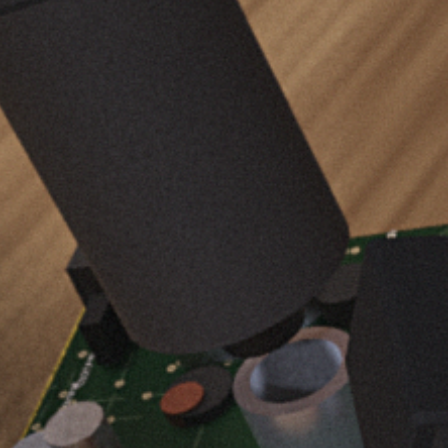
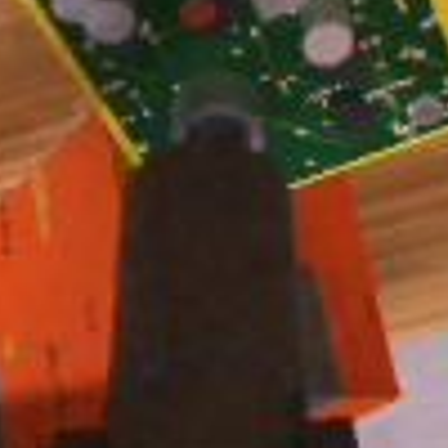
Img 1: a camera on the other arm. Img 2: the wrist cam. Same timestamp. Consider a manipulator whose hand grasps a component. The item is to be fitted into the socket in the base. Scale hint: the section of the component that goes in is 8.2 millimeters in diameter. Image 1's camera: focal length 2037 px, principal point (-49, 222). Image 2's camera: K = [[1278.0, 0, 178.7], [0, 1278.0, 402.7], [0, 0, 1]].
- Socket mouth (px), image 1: (295, 370)
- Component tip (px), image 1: (264, 330)
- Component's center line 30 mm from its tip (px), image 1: (120, 58)
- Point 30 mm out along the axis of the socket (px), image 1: (172, 108)
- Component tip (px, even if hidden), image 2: (205, 177)
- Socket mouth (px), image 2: (218, 141)
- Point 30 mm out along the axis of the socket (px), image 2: (220, 304)
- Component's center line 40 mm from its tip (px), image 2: (206, 401)
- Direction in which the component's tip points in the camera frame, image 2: [0.01, -0.73, 0.69]
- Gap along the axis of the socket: 6 mm
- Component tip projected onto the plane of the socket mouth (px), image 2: (205, 145)
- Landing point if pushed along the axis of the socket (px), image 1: (289, 383)
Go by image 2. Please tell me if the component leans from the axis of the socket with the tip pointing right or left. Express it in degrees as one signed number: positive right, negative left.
0
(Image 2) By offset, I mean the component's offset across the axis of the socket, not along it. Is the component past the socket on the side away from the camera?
Yes
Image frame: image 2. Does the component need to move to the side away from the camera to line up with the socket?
No
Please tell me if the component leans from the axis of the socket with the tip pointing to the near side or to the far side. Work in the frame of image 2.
Far side
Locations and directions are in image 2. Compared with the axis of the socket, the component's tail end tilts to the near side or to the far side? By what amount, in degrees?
Near side, 4 degrees
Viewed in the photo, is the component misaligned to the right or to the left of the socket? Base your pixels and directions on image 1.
Left
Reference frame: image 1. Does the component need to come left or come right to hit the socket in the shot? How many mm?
Right, 1 mm
